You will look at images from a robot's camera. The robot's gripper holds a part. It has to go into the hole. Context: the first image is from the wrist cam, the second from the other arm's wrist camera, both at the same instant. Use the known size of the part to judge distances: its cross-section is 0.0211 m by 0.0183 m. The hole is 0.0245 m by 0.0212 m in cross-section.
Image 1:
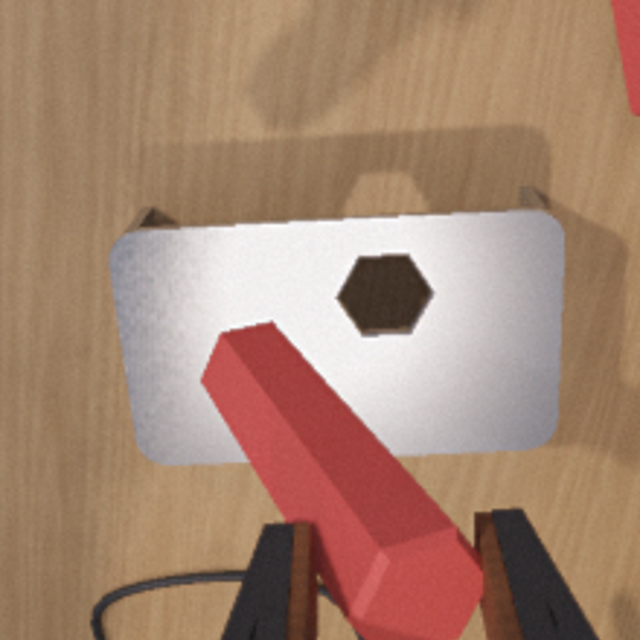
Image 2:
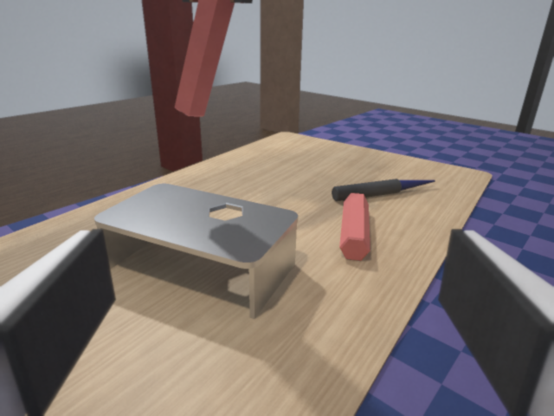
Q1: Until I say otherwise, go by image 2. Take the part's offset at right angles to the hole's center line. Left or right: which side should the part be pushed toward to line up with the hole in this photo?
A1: right

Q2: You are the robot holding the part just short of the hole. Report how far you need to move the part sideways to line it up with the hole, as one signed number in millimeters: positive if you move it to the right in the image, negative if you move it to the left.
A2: +19 mm

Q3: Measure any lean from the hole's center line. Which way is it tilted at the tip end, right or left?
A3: left

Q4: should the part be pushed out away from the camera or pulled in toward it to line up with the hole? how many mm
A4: pulled in toward the camera, 24 mm

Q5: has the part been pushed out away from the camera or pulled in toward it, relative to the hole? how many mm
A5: pushed out away from the camera, 24 mm

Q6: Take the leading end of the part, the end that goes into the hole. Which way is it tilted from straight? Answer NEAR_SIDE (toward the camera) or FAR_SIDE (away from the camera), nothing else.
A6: FAR_SIDE

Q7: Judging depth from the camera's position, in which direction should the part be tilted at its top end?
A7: Away from the camera's position

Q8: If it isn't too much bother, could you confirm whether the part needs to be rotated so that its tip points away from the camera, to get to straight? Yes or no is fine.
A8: No
